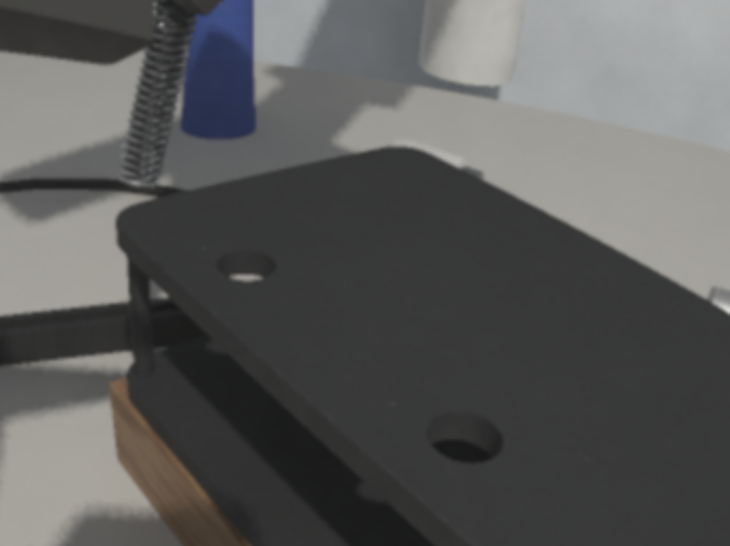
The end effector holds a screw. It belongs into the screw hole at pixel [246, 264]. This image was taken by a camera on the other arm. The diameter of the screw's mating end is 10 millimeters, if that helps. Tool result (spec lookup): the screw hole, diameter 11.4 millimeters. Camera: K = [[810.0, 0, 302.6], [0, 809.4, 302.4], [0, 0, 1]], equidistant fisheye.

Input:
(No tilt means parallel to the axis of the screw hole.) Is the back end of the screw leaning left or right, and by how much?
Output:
Right, 12.7°

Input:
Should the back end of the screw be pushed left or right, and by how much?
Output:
Left, 12.7°

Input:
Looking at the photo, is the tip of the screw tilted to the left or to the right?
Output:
To the left.

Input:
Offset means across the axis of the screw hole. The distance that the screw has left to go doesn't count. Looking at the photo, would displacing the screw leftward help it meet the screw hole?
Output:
No

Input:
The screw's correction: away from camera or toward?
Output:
Toward the camera.
